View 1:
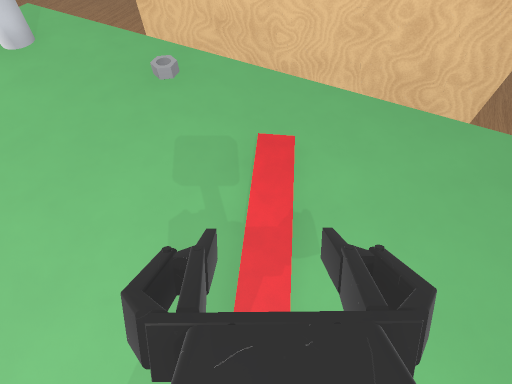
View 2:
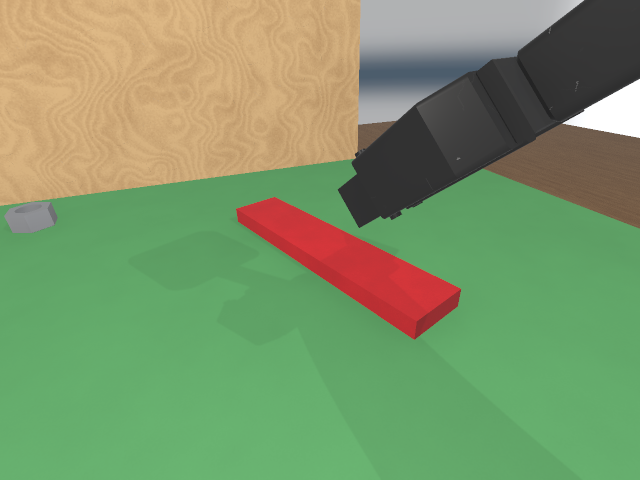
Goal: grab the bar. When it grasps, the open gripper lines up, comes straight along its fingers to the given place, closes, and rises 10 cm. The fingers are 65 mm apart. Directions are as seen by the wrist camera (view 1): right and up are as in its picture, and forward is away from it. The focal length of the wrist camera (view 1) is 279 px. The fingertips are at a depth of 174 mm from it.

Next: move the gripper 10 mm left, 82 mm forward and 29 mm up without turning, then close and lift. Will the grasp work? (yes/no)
no
